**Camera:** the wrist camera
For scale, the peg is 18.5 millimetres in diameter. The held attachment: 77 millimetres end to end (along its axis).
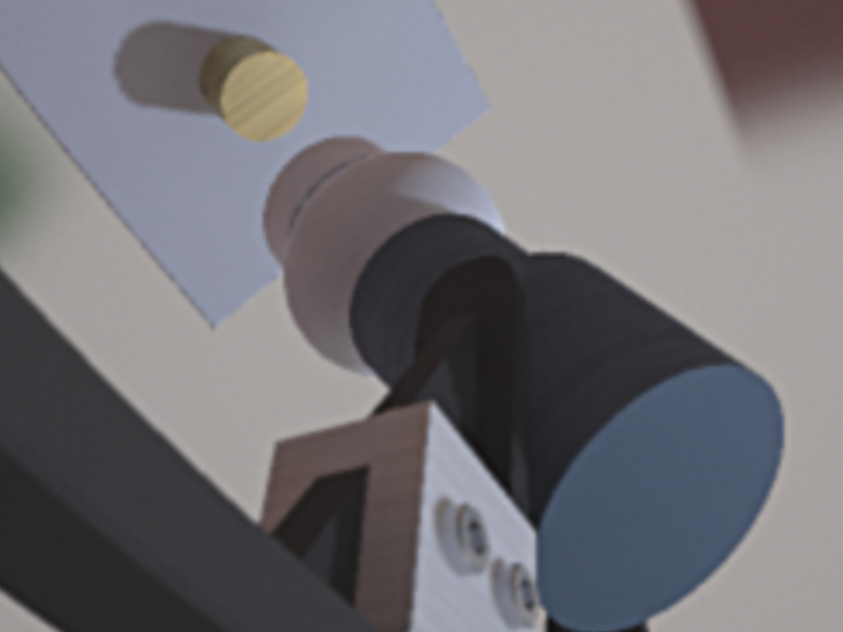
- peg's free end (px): [265, 97]
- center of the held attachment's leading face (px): [336, 210]
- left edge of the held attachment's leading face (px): [262, 229]
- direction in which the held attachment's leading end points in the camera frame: [-0.54, -0.38, 0.75]
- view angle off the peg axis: 23°
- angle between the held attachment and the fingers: 36°
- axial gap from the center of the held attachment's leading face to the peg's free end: 59.7 mm
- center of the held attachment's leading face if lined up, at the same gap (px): [388, 195]
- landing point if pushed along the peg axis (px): [225, 107]
